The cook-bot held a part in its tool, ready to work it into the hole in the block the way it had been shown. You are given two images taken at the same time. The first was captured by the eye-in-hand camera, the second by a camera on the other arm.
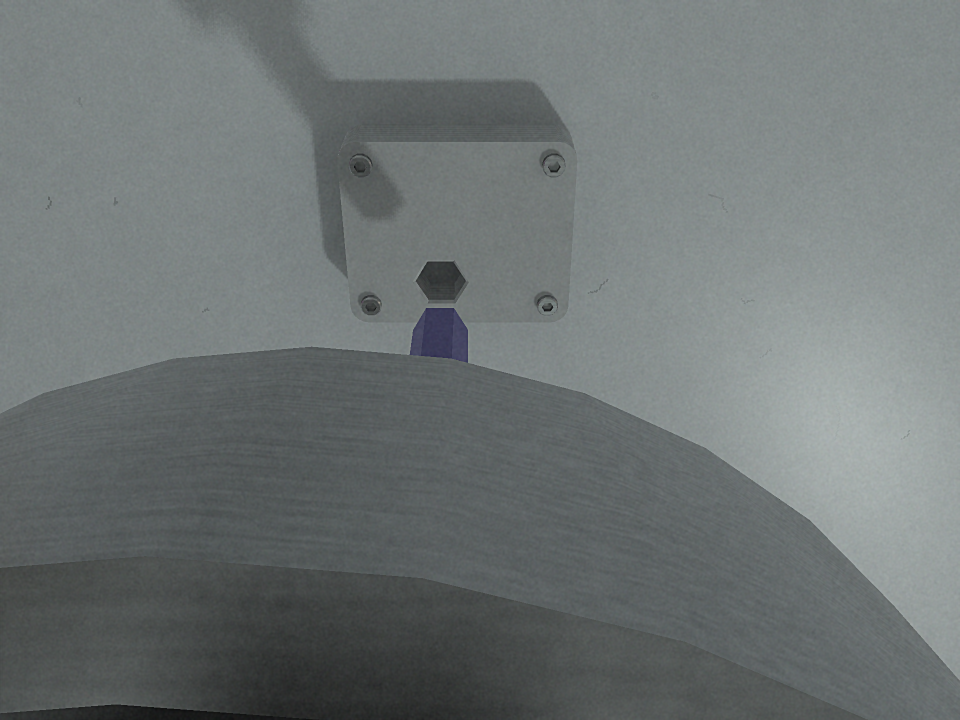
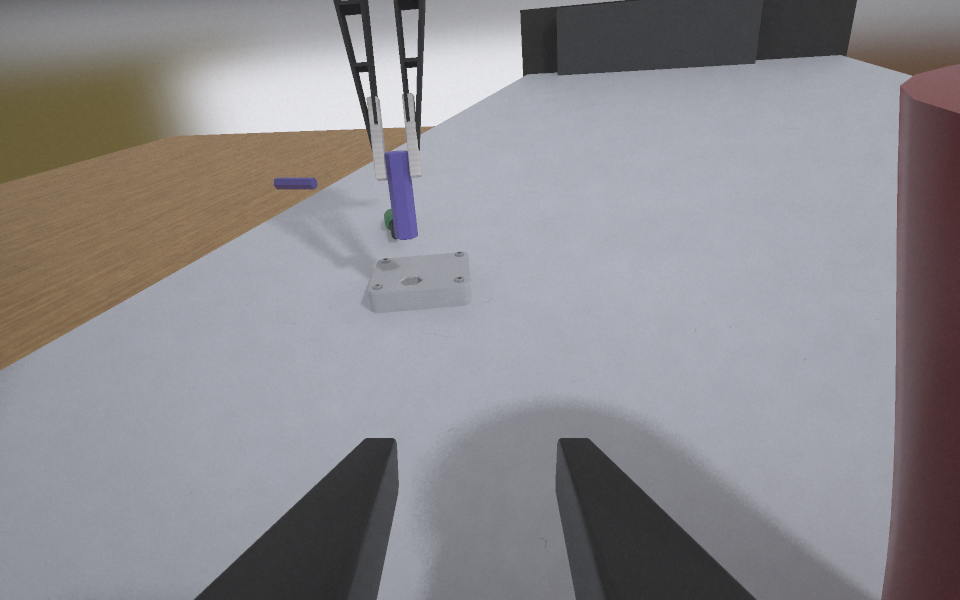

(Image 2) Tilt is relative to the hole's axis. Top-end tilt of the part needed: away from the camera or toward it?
The top end needs tilting 6° toward the camera.
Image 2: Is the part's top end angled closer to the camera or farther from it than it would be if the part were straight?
It's angled farther from the camera.
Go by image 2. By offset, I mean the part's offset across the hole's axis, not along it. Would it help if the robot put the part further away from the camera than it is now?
No
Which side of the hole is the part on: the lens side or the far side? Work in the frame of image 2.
the far side
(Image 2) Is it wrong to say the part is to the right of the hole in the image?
No
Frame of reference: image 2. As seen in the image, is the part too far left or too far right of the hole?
Too far right
